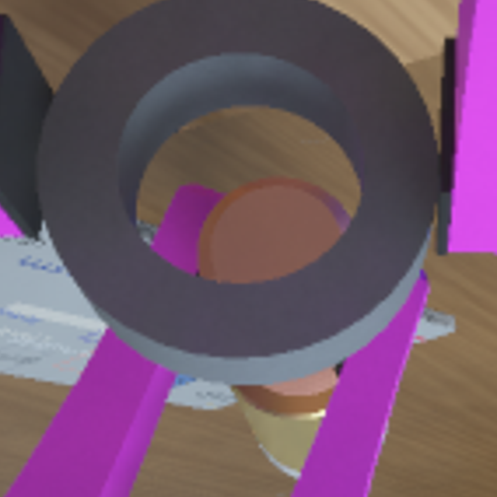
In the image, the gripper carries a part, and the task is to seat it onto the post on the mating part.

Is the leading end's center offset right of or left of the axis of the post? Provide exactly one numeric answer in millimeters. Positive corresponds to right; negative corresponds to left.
-2
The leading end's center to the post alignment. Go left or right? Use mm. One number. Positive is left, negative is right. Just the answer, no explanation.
-2
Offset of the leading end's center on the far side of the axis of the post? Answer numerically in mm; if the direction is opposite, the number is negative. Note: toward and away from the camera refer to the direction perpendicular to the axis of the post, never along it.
-5
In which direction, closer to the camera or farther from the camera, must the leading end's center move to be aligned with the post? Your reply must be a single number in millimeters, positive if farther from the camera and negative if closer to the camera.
5
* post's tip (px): (277, 247)
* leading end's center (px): (251, 209)
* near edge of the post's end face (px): (294, 307)
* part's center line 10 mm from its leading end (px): (245, 178)
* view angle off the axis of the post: 18°
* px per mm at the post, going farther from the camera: 7.4
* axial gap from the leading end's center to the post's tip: 30 mm
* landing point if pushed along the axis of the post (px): (274, 285)
